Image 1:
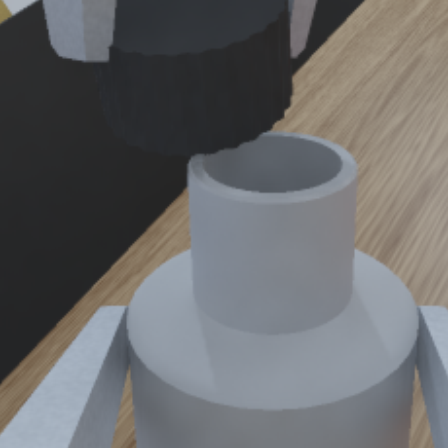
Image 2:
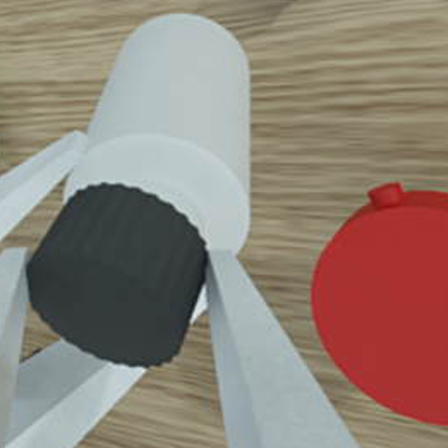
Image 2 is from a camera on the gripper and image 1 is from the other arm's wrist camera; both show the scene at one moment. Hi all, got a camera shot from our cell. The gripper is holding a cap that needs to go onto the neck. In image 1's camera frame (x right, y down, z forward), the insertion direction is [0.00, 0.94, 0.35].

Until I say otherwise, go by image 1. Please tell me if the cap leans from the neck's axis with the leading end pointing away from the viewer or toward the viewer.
Away
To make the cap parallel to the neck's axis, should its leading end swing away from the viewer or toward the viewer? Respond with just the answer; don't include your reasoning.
Toward
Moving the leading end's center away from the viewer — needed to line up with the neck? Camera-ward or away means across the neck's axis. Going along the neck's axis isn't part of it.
No
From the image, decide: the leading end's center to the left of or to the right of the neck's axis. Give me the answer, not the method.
Left
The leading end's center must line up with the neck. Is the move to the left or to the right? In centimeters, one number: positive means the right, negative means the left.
1.00
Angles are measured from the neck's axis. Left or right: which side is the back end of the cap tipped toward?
Left
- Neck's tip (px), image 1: [272, 161]
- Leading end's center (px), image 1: [199, 97]
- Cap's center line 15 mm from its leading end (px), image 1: [185, 4]
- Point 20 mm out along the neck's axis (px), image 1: [272, 13]
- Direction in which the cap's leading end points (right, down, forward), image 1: [0.06, 0.81, 0.59]
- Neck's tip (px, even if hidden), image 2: [139, 288]
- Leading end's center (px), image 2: [134, 241]
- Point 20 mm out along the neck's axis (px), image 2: [122, 376]
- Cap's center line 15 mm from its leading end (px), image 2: [99, 311]
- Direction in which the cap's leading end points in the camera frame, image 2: [0.38, -0.58, 0.72]
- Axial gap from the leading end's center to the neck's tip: 0.50 cm
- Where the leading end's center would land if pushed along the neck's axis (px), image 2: [138, 222]
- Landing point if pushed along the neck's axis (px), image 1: [200, 129]
